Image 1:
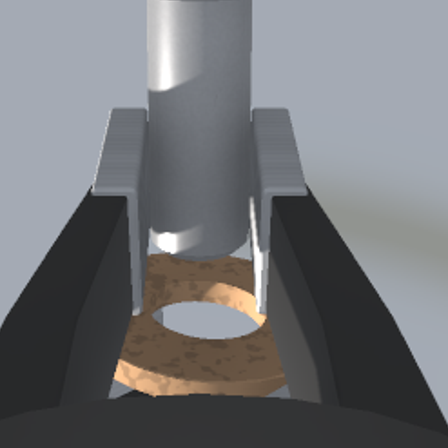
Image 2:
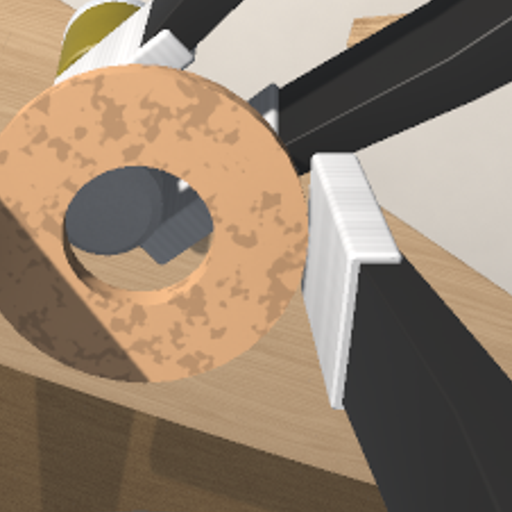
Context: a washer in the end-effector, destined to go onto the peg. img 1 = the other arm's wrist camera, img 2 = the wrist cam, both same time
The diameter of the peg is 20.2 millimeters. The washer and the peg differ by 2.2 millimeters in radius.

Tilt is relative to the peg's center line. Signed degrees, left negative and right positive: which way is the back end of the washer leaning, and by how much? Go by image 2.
-4°
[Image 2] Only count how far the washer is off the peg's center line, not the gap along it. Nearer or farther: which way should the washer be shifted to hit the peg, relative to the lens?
Farther
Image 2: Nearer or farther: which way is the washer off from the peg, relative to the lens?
Nearer
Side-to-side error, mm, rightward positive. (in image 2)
5.9 mm
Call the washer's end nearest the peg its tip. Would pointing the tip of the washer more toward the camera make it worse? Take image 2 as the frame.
No
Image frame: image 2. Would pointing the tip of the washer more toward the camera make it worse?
No
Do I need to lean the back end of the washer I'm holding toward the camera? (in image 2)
No.
